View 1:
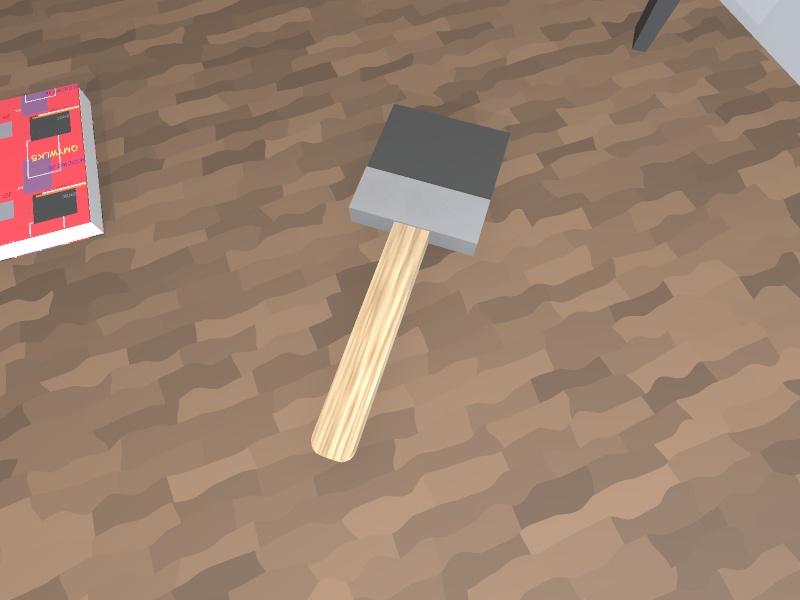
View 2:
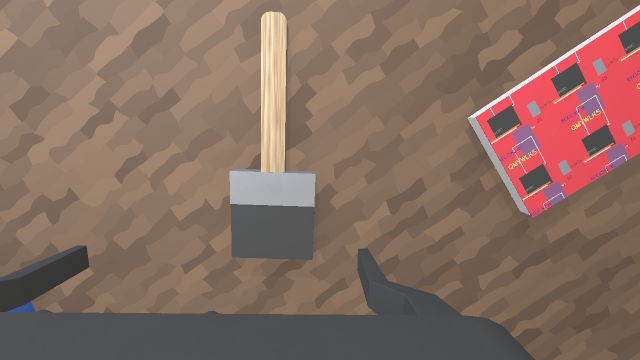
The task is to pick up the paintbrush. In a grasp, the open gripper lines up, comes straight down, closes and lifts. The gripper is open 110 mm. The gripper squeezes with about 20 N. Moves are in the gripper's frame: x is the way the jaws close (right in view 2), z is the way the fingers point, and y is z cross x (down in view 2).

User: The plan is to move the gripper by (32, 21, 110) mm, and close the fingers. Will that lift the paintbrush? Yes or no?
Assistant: No
